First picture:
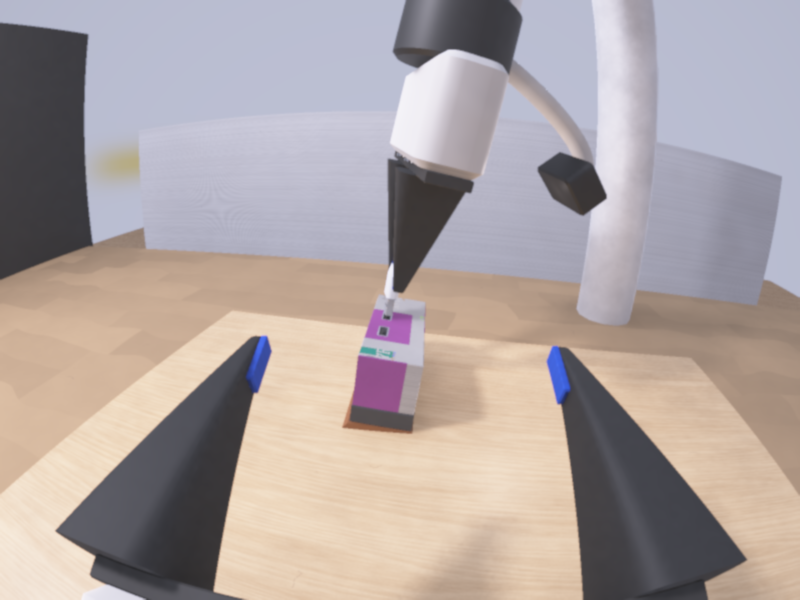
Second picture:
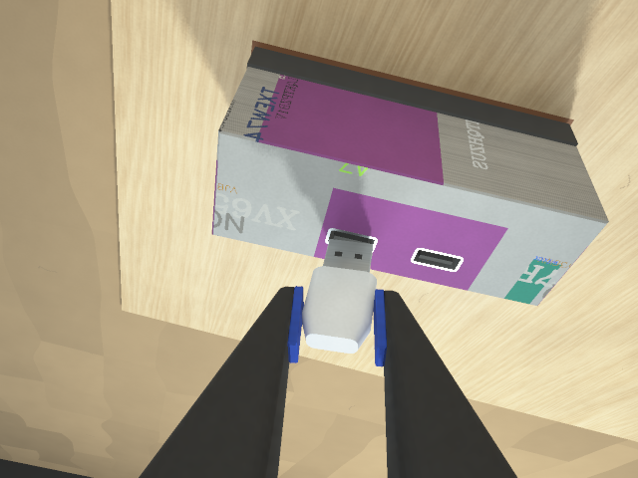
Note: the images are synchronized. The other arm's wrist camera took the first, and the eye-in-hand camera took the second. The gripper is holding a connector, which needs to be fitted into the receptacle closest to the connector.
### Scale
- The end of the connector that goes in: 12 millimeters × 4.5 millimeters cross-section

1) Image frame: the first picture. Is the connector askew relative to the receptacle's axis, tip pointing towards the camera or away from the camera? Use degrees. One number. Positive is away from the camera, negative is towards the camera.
-4
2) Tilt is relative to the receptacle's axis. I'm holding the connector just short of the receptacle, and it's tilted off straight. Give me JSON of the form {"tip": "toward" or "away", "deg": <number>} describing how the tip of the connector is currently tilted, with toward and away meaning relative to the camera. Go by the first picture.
{"tip": "toward", "deg": 4}
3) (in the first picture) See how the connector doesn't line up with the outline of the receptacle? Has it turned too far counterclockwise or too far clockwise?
counterclockwise
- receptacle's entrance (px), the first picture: [387, 315]
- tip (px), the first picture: [387, 312]
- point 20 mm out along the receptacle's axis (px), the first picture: [391, 288]
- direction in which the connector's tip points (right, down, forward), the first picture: [-0.19, 0.94, 0.29]
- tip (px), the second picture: [350, 246]
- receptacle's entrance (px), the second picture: [351, 240]
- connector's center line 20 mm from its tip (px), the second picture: [340, 301]
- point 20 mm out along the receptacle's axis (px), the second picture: [345, 297]
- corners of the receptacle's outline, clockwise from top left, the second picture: [331, 229], [375, 239], [370, 251], [327, 241]
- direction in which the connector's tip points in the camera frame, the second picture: [0.17, -0.66, 0.74]
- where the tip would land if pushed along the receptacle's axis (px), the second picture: [351, 241]
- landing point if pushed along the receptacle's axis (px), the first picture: [387, 315]
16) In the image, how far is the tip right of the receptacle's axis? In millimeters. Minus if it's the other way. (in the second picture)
0.1
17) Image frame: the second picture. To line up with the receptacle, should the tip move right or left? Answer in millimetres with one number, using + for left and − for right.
0.1
